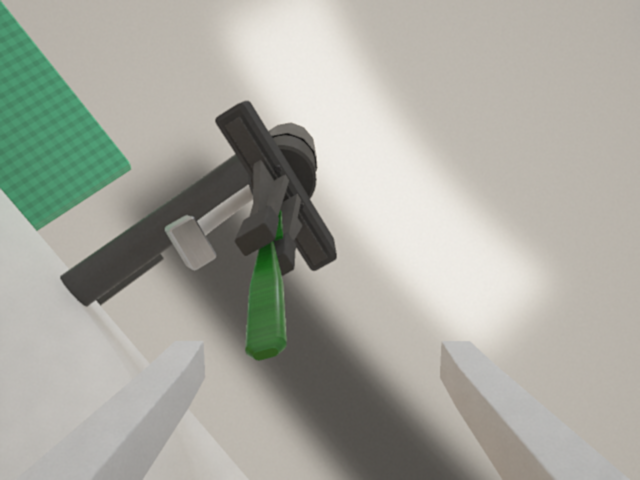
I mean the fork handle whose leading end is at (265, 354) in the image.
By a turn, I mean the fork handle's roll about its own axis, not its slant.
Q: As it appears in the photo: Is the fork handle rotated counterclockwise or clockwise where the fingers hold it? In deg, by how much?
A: clockwise, 15°
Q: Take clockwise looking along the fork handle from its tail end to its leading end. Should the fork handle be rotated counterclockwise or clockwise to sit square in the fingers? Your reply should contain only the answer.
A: clockwise
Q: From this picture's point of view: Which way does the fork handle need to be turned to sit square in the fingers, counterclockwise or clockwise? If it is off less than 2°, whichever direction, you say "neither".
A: counterclockwise
